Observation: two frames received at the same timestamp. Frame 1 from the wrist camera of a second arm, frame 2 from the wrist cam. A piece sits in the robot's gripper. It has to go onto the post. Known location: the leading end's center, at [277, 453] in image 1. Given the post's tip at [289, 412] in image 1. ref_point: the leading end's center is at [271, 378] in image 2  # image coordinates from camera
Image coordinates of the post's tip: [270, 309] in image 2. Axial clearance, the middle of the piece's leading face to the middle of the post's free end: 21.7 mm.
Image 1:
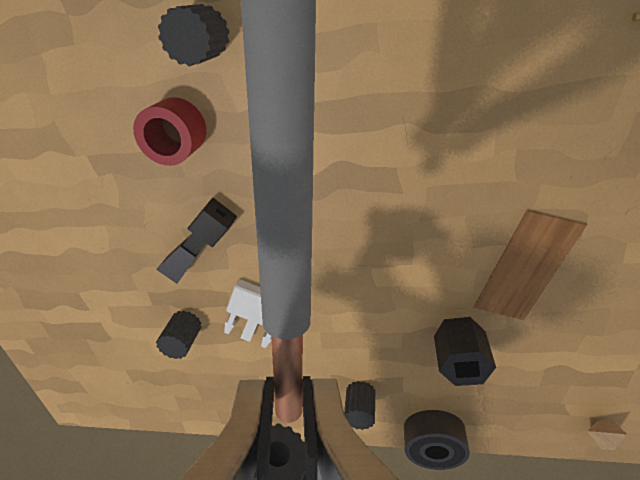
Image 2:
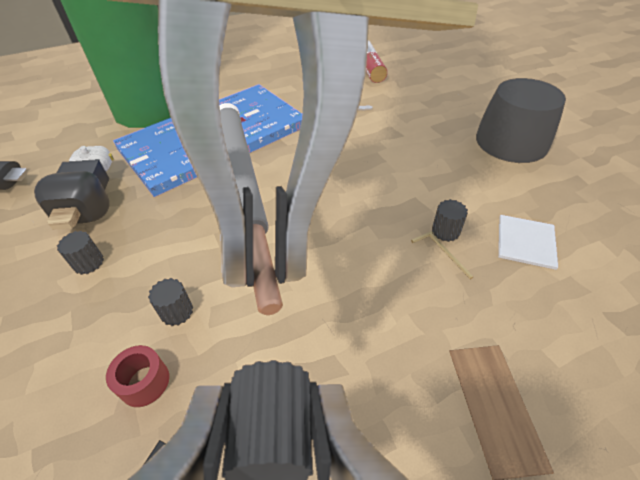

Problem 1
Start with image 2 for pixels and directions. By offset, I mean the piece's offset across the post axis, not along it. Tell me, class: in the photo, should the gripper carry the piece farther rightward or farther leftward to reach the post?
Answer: It should carry it farther rightward.
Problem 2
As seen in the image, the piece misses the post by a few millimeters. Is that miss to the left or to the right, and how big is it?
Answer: To the left, 4.0 mm
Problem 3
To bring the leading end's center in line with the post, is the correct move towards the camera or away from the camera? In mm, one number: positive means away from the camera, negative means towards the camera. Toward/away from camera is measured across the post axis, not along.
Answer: 0.4
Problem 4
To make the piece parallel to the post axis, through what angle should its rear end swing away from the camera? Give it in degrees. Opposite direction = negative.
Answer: 2
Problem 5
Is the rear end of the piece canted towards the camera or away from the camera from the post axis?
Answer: Towards
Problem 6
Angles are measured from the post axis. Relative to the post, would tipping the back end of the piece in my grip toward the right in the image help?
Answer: Yes
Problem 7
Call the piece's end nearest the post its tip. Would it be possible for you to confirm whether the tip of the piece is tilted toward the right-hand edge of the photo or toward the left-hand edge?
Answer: It is tilted toward the right-hand edge.
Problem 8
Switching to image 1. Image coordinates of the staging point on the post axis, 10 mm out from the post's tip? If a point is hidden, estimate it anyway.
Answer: [289, 432]
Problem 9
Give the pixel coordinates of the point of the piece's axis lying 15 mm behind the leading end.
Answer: [269, 478]
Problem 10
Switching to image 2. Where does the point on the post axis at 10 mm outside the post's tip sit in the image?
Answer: [277, 337]
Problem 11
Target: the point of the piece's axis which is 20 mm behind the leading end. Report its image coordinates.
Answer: [268, 460]
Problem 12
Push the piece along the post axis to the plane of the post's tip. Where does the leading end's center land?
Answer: [258, 311]
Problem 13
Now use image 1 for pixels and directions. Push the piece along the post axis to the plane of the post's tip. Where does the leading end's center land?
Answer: [275, 411]
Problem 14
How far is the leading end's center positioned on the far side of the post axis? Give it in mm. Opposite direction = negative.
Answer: 0.5
